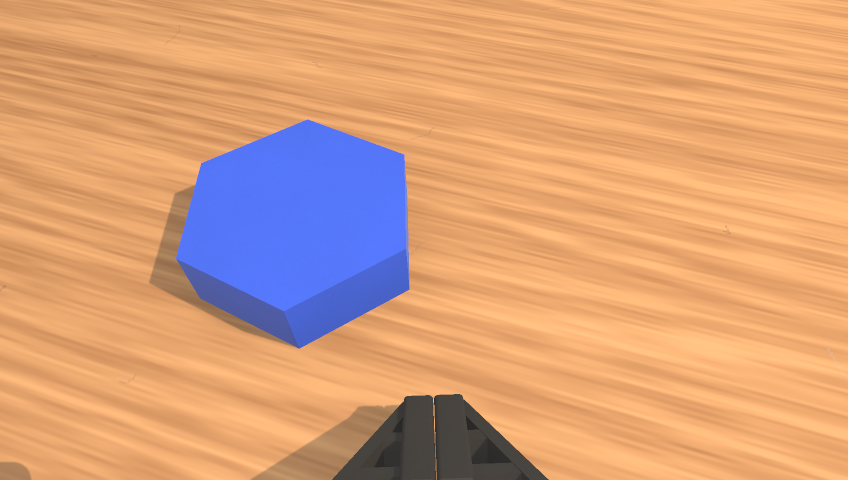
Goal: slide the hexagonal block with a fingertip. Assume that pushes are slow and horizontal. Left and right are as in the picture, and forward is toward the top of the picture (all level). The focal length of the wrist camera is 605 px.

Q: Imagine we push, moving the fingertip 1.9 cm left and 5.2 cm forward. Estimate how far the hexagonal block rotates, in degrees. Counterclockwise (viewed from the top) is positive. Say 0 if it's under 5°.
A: 15
